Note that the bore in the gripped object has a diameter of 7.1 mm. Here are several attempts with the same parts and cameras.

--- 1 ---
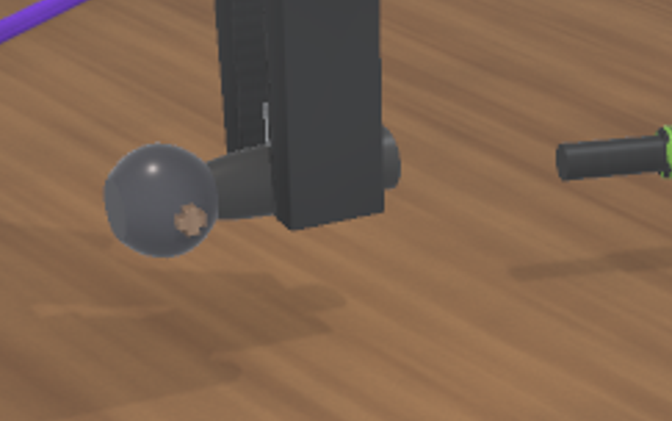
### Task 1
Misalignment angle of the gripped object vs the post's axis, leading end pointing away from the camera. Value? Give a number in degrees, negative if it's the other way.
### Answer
9
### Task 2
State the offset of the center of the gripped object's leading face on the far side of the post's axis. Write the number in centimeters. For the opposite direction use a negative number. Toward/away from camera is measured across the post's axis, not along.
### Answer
-0.2
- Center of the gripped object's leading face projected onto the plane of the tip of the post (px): [563, 141]
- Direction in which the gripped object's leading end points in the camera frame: [0.81, -0.18, 0.56]

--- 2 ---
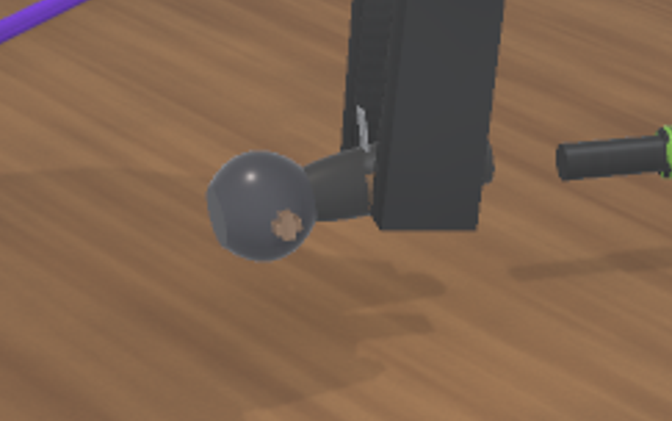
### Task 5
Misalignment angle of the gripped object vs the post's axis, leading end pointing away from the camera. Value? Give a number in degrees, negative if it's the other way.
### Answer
3
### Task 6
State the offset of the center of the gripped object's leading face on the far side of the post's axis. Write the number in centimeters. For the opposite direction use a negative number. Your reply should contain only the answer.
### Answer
-0.1
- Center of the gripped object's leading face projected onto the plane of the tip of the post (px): [562, 145]
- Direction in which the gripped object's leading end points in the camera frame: [0.85, -0.23, 0.47]

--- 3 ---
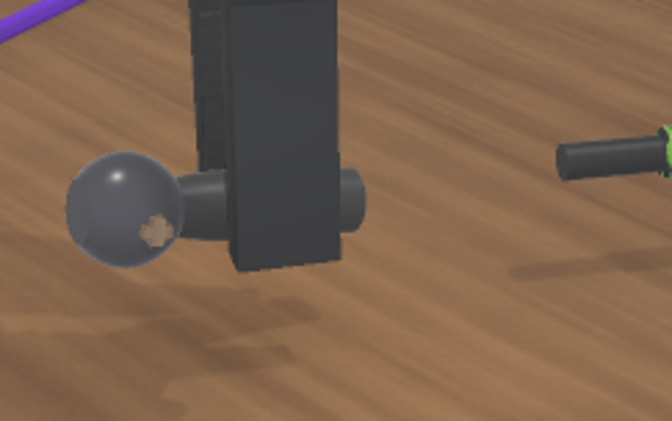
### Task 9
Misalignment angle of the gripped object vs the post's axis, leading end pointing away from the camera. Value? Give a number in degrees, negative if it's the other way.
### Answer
14
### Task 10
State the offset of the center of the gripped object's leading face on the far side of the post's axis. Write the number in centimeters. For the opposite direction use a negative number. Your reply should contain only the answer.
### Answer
-0.3
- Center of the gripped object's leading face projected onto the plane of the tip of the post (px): [568, 179]
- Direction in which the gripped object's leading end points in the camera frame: [0.76, -0.03, 0.64]

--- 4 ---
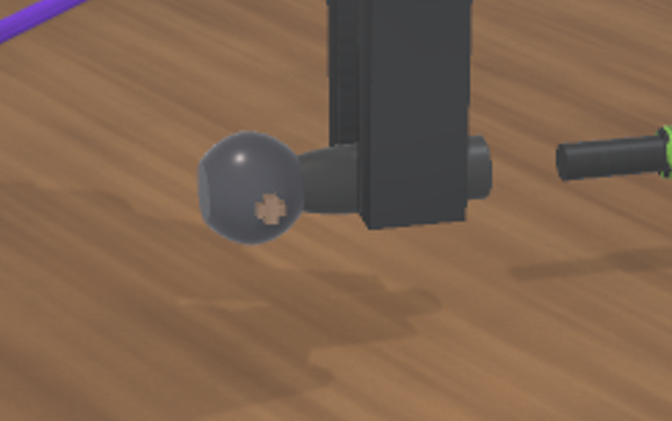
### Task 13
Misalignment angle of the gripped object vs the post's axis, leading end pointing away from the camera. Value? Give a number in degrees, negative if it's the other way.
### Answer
0
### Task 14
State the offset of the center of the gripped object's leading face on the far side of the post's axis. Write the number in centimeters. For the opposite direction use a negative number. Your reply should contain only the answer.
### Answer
-0.8
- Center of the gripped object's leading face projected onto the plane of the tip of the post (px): [575, 158]
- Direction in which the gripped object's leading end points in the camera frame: [0.90, -0.09, 0.44]

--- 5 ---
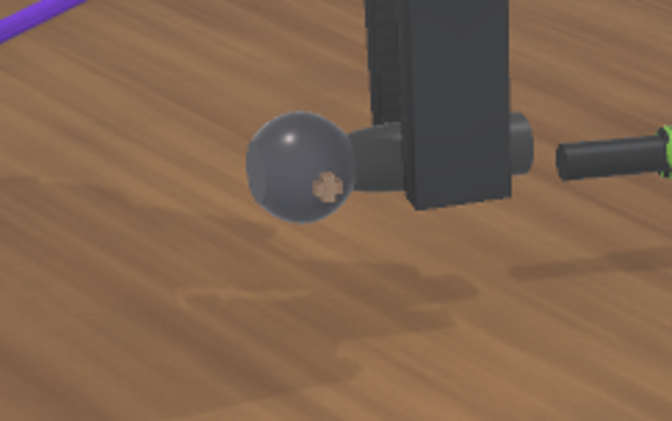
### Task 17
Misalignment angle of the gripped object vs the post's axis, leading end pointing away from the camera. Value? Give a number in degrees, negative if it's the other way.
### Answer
5
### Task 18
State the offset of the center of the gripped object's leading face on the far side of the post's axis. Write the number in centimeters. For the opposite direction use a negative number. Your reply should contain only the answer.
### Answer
-0.4
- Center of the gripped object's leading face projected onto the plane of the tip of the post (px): [567, 138]
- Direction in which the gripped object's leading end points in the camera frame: [0.85, -0.11, 0.52]

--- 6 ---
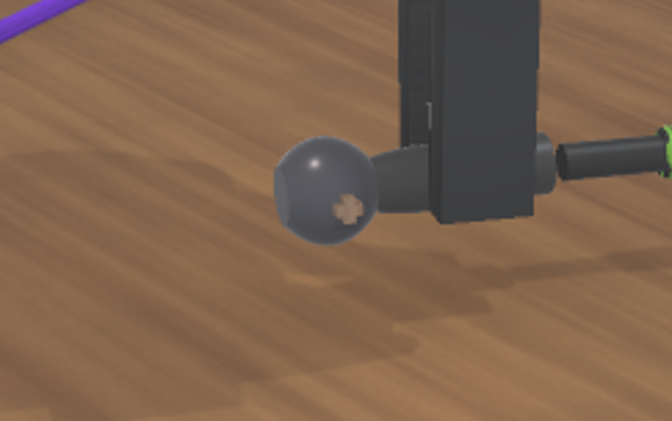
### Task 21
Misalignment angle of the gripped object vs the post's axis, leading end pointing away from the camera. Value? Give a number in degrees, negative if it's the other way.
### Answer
1
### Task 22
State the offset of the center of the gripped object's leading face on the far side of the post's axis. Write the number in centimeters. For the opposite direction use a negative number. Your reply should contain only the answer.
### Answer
0.0
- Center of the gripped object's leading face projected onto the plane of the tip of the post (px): [561, 161]
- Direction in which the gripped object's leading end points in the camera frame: [0.88, -0.12, 0.45]

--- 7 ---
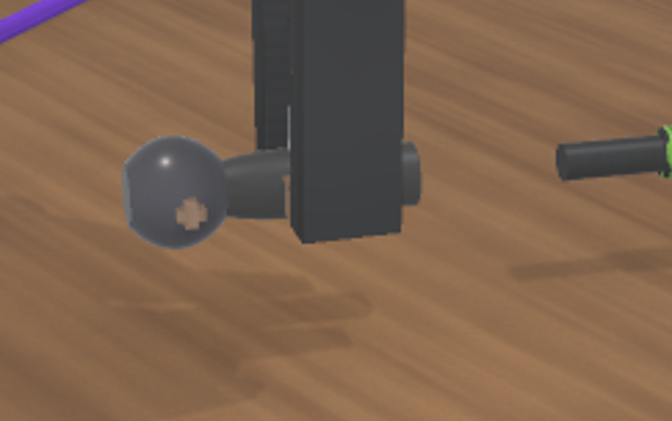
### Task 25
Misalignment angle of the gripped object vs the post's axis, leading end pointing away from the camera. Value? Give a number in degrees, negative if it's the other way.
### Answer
-2
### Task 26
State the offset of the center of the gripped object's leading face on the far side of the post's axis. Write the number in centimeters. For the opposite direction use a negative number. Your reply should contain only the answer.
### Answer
-0.6
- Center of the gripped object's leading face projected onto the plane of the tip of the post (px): [571, 159]
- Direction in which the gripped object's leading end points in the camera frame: [0.91, -0.08, 0.41]

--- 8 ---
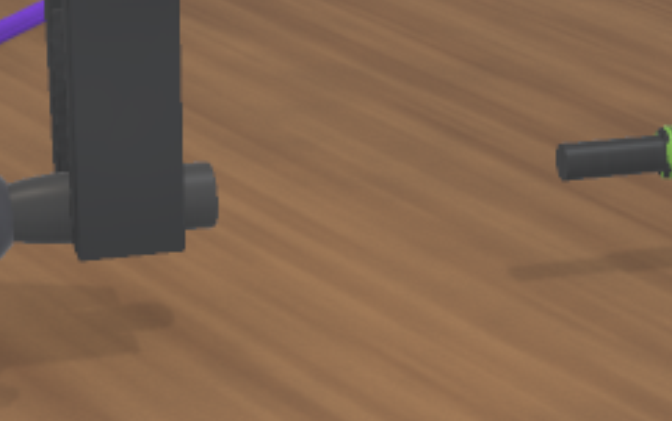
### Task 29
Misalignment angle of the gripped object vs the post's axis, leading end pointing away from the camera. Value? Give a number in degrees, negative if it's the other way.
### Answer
0
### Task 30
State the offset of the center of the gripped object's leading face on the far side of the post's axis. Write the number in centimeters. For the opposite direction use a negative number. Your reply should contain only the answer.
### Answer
0.0
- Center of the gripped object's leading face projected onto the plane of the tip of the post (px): [561, 162]
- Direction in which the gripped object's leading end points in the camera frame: [0.90, -0.09, 0.43]
